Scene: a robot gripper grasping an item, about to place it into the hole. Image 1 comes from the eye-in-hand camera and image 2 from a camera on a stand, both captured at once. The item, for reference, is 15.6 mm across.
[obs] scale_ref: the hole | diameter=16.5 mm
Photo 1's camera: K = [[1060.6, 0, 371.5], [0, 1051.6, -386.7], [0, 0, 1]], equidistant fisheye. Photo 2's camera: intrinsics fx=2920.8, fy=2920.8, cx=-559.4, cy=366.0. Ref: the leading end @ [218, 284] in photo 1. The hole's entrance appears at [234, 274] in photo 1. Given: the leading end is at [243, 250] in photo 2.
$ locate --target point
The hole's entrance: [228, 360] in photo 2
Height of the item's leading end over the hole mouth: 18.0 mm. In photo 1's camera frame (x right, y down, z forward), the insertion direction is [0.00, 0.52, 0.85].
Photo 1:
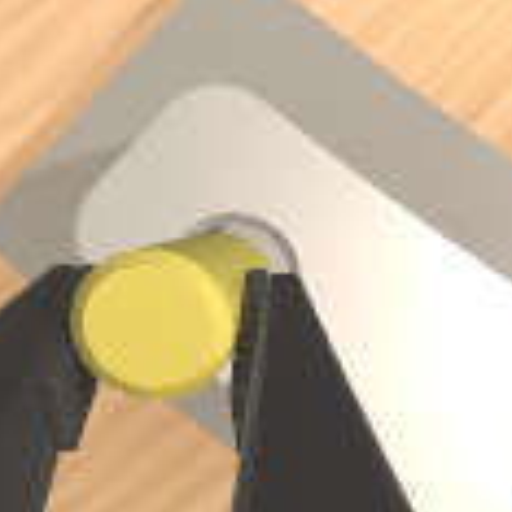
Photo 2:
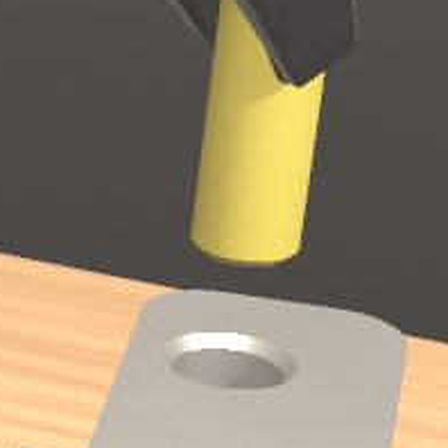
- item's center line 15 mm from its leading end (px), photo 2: [256, 155]
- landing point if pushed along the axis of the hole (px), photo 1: [234, 274]
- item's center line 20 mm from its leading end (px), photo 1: [196, 298]
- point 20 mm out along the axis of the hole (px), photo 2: [245, 237]
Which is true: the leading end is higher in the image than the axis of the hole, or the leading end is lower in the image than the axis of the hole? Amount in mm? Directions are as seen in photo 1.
0.1 mm lower
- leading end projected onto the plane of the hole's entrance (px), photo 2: [228, 360]
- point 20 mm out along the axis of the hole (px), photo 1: [216, 285]
